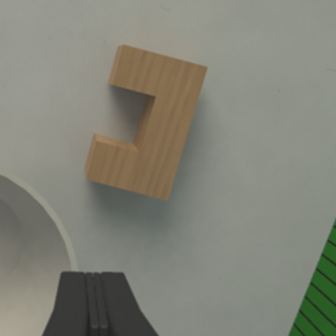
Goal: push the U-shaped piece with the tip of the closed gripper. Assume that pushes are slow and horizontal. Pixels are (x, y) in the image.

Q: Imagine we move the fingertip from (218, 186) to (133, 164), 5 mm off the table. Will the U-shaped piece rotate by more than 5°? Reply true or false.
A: true
